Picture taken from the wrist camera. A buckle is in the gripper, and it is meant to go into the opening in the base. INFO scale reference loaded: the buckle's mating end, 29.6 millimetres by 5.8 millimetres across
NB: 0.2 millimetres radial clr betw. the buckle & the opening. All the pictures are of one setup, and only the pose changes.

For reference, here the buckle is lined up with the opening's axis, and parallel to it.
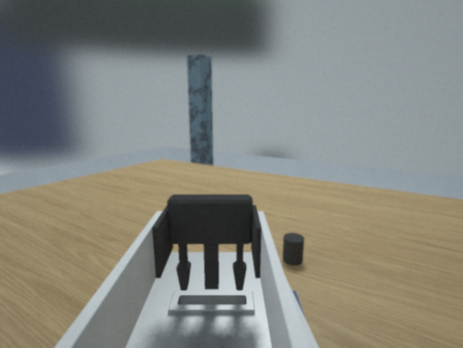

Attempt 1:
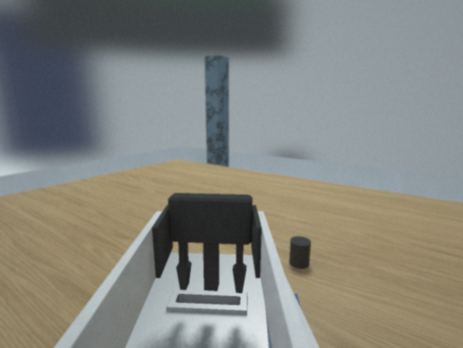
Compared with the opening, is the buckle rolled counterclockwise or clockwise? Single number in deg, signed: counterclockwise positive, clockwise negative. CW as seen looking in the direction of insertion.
-2
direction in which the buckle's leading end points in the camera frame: [0.00, 0.98, 0.19]
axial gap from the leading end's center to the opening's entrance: 12.0 mm

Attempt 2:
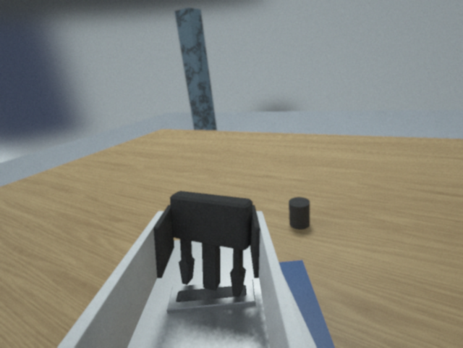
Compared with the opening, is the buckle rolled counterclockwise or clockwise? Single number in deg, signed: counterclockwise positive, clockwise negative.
-20
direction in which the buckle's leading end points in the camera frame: [0.00, 0.97, 0.24]
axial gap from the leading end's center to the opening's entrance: 1.4 mm

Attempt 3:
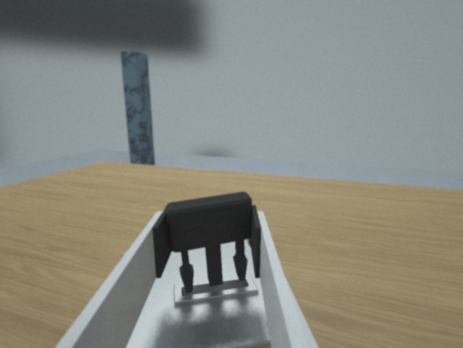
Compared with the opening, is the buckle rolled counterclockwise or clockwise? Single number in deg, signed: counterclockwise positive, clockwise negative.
2
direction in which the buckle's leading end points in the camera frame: [0.04, 0.93, 0.37]
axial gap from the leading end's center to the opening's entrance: 2.5 mm

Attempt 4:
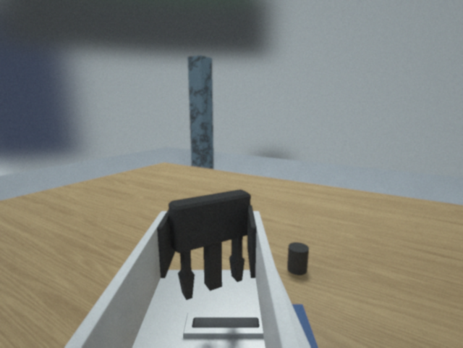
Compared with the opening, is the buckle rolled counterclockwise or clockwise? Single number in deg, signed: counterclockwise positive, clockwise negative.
29
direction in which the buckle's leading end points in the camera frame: [0.00, 0.97, 0.24]
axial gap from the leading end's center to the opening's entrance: 18.5 mm

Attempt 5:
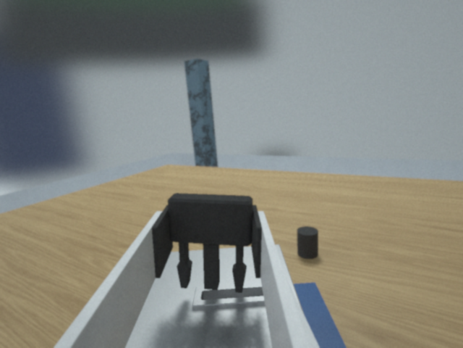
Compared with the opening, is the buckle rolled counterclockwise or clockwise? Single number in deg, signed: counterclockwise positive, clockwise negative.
-7
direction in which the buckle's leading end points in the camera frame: [0.00, 0.97, 0.24]
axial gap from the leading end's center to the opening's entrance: 4.3 mm

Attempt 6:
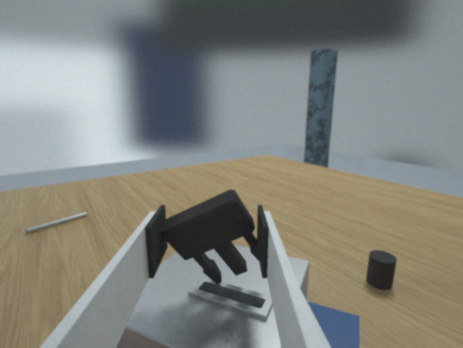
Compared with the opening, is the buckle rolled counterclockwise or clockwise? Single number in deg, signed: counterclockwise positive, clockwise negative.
24
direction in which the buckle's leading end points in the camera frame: [0.45, 0.73, 0.51]
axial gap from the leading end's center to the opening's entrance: 6.9 mm

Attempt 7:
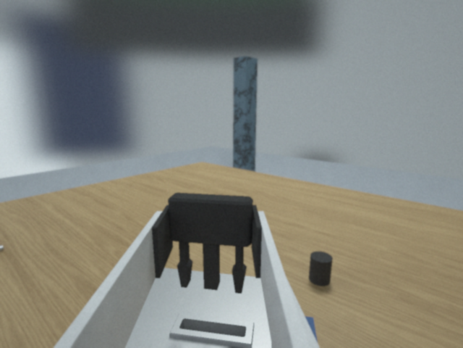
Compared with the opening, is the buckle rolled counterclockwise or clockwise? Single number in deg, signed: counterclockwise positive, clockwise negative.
0
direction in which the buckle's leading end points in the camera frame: [0.00, 0.97, 0.24]
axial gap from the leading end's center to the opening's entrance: 21.2 mm
